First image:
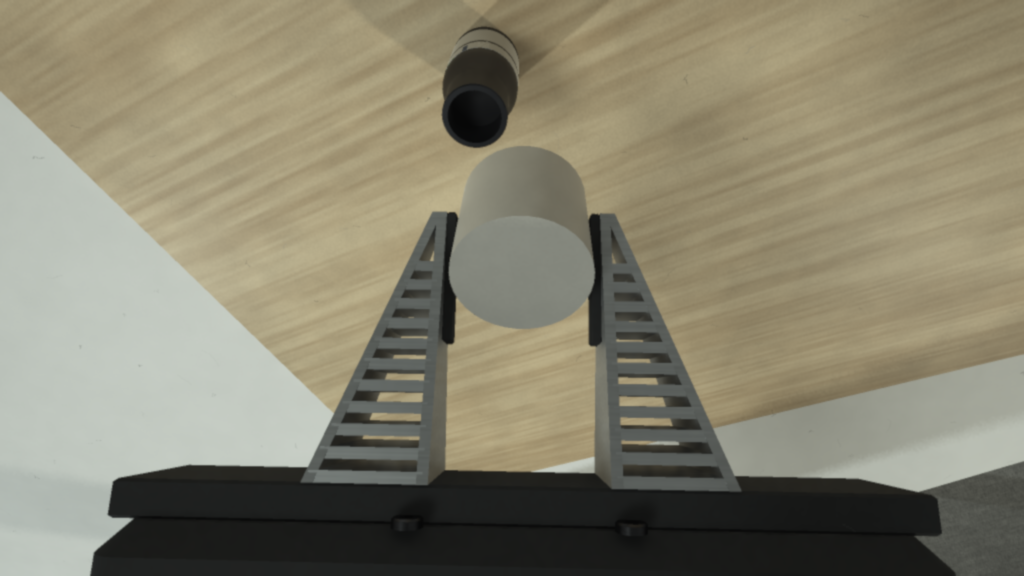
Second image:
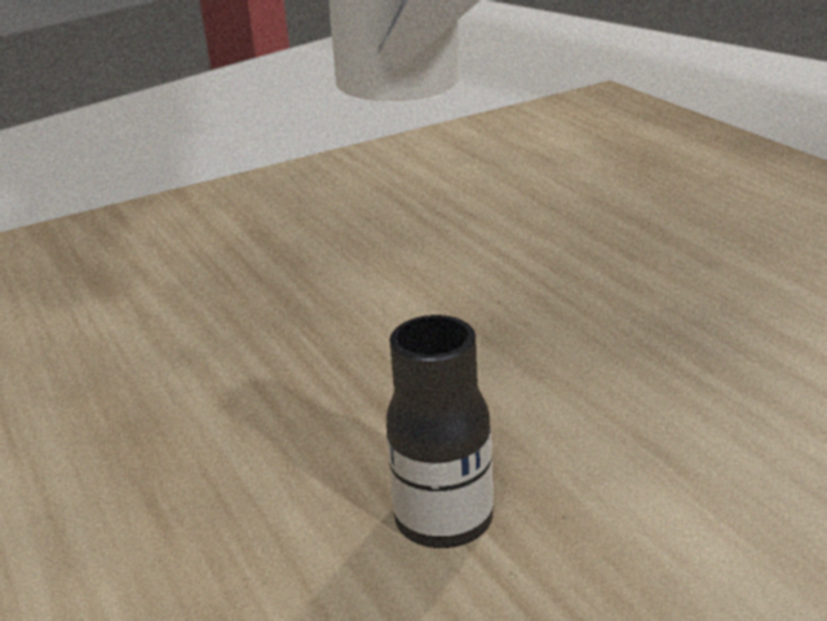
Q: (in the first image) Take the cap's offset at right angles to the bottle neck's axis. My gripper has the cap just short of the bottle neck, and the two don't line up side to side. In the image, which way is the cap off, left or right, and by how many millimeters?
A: Right, 13.9 mm
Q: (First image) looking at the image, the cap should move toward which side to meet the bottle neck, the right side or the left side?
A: the left side
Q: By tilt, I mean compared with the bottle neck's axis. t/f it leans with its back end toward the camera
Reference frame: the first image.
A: false
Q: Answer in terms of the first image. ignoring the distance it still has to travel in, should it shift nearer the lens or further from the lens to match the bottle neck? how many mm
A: further from the lens, 4.8 mm
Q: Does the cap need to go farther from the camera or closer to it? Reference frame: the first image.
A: Farther from the camera, by 4.8 mm.
